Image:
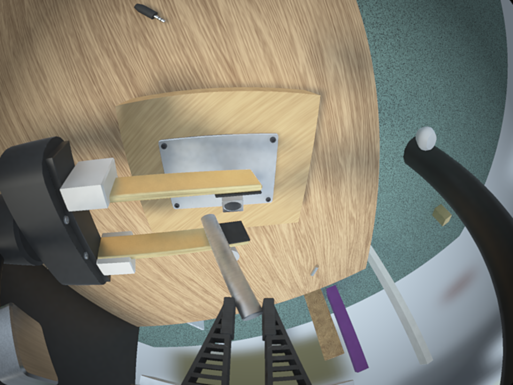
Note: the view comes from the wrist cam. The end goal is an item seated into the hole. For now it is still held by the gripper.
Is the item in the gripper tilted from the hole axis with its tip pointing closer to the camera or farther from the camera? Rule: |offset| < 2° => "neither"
farther
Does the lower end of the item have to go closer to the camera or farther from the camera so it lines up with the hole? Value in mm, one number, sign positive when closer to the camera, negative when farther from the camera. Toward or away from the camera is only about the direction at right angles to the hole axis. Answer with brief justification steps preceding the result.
Tip at [207, 217], hole at [232, 206]
Gap along the axis ≈ 3.4 mm
Pushed straight in, it lands at [207, 214]
Its miss has a component of 7.6 px farther from the camera
Scale that way ≈ 0.94 px/mm
Offset = 7.6 / 0.94 = 8.1 mm
So: 8.1
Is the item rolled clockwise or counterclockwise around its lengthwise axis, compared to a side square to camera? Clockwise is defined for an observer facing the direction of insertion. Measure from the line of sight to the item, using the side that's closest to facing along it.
clockwise
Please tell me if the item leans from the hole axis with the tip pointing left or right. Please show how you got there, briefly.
Tip at [207, 217]
50 mm back along its center line: [227, 263]
If it were straight, that would be at [206, 269]
The difference has a component of 21.4 px right
At about 1.57 px/mm, that's 21.4 / 1.57 = 13.6 mm
Its tail end leans asin(13.6 / 50) = 16° that way, so its tip points left
So: left
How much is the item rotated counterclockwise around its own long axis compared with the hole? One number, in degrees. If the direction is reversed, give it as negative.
0
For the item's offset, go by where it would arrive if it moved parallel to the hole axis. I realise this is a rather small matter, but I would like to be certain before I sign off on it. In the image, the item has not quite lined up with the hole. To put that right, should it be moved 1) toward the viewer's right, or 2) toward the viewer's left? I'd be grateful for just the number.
1
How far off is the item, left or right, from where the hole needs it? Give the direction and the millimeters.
20.6 mm left
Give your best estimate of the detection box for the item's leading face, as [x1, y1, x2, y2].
[201, 213, 214, 220]
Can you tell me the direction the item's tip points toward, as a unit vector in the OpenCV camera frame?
[-0.41, -0.50, 0.76]
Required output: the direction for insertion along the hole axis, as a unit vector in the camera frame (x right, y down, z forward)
[-0.15, -0.57, 0.81]
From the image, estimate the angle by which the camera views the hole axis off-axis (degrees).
39
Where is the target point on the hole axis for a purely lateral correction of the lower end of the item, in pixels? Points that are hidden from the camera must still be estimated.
[233, 209]
